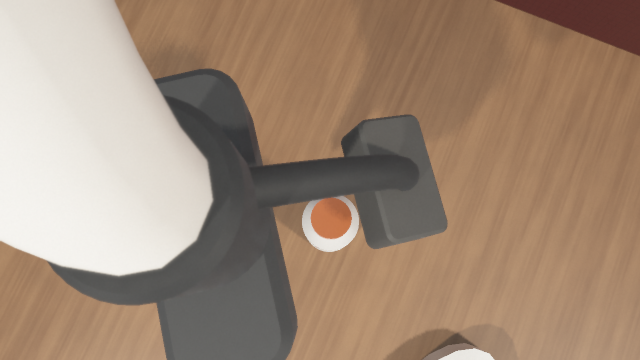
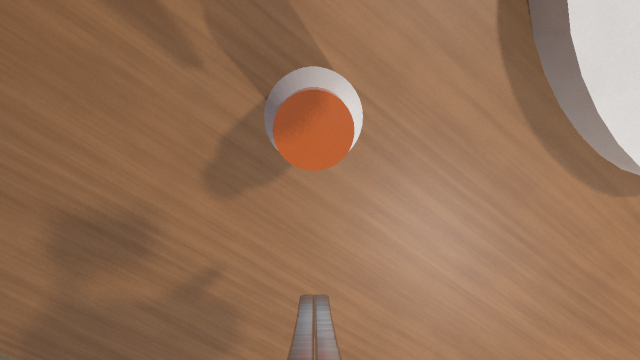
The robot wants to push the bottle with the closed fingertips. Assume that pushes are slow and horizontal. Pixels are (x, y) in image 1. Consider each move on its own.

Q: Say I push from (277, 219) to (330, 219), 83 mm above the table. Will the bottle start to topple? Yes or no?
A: Yes

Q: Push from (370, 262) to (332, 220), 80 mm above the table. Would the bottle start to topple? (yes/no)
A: yes
